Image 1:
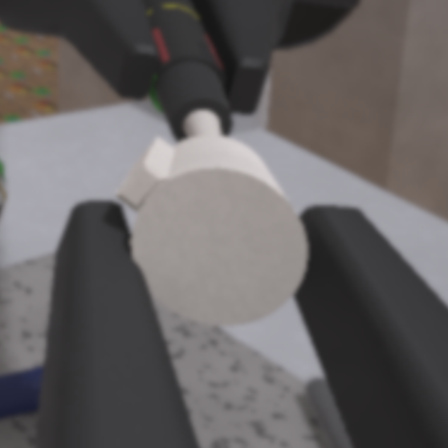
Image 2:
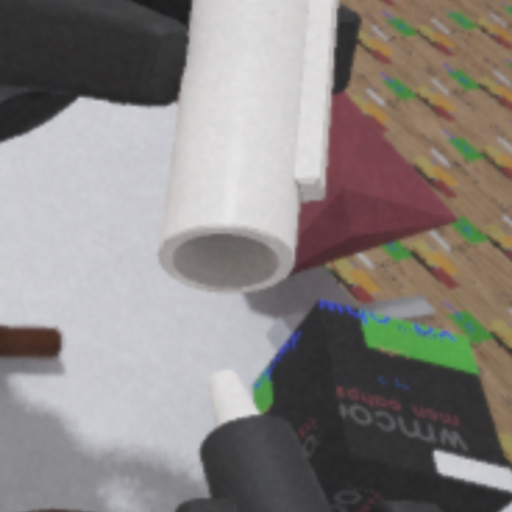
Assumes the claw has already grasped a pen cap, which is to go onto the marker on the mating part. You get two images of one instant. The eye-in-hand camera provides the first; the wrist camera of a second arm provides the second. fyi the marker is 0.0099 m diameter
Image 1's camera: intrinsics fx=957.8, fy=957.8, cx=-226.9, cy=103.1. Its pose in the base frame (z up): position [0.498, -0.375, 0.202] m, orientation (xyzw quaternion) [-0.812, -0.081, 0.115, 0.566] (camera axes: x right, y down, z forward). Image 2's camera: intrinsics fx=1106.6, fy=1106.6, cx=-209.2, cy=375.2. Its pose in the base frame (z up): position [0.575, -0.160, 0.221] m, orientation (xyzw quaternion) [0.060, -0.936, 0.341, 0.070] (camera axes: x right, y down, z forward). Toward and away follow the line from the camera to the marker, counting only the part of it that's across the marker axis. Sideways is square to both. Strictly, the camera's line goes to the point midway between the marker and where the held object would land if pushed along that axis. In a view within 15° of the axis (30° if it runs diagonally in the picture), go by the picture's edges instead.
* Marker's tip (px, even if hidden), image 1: (211, 152)
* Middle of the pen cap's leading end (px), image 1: (210, 189)
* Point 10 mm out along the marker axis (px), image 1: (225, 187)
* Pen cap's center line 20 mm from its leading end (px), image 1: (212, 211)
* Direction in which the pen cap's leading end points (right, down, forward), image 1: [0.40, -0.04, 0.91]
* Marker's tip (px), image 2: (223, 380)
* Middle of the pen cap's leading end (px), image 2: (224, 262)
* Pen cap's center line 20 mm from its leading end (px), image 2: (240, 118)
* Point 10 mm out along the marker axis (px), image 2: (199, 315)
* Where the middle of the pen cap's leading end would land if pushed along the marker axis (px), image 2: (265, 362)
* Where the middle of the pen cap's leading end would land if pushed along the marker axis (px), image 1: (190, 133)

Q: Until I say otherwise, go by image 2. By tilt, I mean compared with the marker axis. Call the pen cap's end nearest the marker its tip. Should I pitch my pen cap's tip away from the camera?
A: No.

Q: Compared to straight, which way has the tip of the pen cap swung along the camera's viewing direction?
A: Away from the camera

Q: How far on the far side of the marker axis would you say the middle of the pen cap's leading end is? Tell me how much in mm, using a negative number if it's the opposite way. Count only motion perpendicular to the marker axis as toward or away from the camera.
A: -0.6

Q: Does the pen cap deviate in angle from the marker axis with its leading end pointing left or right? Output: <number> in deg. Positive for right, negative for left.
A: -22.0

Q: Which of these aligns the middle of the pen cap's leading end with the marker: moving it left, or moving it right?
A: Left

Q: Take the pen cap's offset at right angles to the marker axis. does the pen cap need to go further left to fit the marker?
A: yes
